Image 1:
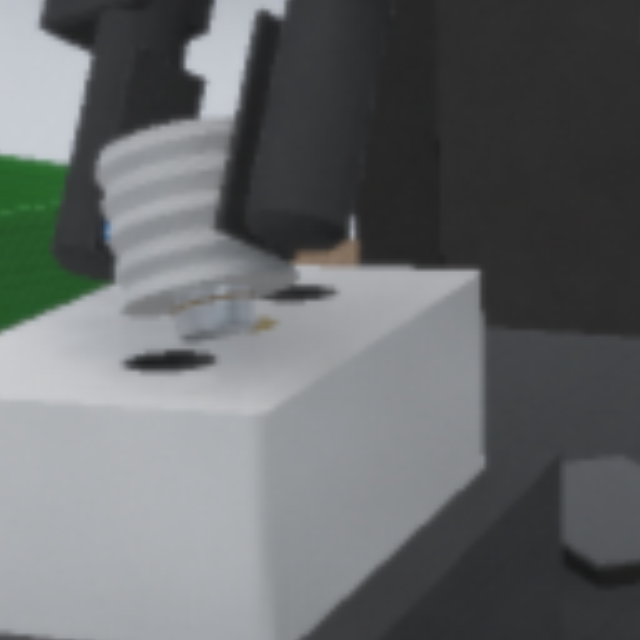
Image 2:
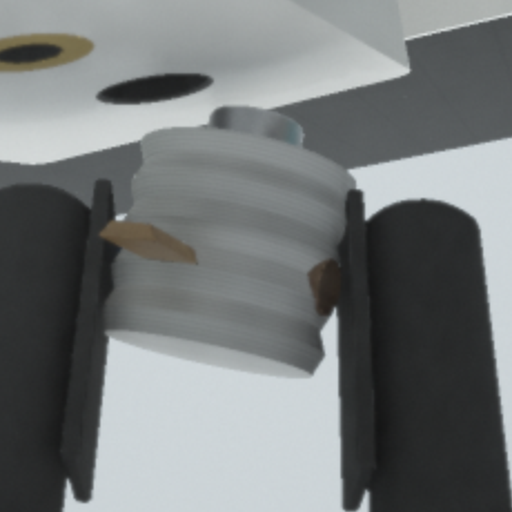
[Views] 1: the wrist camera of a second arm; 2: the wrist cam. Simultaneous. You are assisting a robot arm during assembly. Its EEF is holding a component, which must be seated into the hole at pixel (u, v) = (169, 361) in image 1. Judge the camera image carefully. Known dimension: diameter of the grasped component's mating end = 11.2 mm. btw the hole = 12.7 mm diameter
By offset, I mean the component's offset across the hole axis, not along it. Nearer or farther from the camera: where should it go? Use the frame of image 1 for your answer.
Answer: farther
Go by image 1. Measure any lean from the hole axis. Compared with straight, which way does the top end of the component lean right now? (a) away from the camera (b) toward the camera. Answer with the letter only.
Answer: a
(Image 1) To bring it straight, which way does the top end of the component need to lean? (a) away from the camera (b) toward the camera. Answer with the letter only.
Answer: b
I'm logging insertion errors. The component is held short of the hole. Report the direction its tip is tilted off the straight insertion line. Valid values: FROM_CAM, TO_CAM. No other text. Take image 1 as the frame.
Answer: TO_CAM
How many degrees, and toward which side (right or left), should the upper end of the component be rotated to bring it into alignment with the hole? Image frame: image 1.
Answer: 8° to the right
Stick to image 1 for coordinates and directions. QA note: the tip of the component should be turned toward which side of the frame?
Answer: Left
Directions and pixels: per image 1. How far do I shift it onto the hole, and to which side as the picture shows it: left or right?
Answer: 7.0 mm to the left
